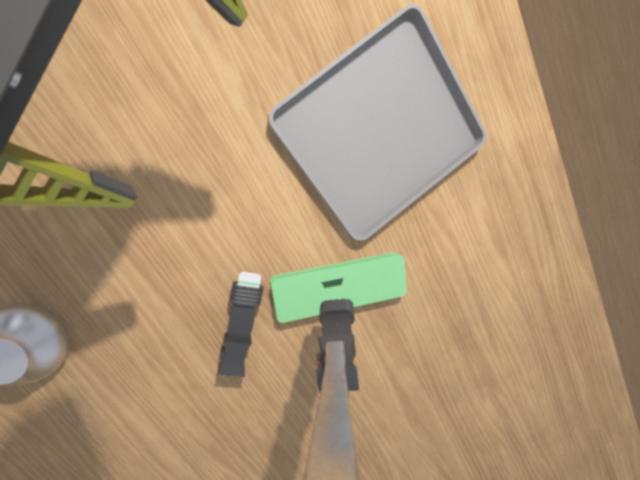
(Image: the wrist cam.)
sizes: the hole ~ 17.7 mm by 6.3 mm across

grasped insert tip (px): (336, 301)
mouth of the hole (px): (332, 284)
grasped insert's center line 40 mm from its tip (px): (337, 336)
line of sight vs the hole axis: 24 deg
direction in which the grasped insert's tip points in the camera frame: [0.04, -0.33, 0.94]
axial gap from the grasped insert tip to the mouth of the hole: 21.9 mm
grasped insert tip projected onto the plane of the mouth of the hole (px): (329, 290)
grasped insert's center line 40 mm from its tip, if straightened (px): (355, 327)

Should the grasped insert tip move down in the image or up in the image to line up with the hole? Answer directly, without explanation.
up

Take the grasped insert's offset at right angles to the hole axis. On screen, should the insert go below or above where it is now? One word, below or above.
above

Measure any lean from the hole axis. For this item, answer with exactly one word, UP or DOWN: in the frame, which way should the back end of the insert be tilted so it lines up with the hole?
UP

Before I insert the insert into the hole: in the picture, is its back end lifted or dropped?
Dropped

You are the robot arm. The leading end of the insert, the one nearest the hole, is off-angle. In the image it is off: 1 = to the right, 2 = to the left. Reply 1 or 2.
1

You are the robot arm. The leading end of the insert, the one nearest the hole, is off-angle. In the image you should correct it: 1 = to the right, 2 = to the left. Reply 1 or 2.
2
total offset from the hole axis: 5.8 mm
